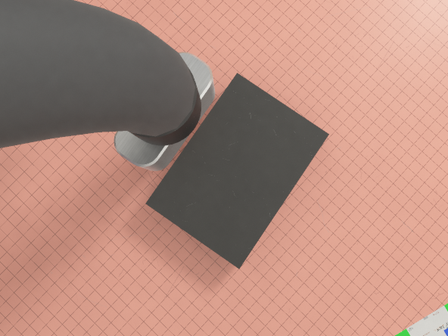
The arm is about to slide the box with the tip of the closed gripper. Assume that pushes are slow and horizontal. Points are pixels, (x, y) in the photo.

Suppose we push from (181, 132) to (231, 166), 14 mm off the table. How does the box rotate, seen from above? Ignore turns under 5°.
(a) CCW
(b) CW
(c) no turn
c
